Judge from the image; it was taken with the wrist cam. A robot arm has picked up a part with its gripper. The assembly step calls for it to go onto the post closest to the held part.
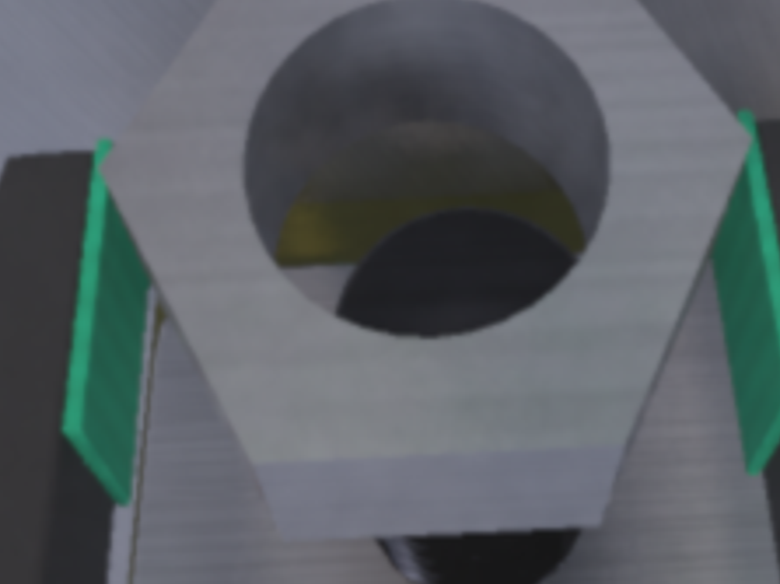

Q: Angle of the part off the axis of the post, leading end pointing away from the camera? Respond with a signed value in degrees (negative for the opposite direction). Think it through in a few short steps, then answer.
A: Leading end at (431, 266)
20 mm back along its center line: (427, 155)
If it were straight, that would be at (419, 139)
The difference has a component of 15.7 px nearer to the camera
At about 13.2 px/mm, that's 15.7 / 13.2 = 1.2 mm
Its rear end leans asin(1.2 / 20) = 3° that way, so its leading end points further from the camera
Answer: 3

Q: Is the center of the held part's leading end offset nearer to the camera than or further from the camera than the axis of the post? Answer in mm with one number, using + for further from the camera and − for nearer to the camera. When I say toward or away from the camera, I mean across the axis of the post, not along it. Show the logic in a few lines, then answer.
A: Leading end at (431, 266), post at (468, 332)
Gap along the axis ≈ 9.9 mm
Pushed straight on, it lands at (436, 317)
Its miss has a component of 16.9 px further from the camera
Scale that way ≈ 11.8 px/mm
Offset = 16.9 / 11.8 = 1.4 mm
Answer: 1.4
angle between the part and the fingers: 90 degrees
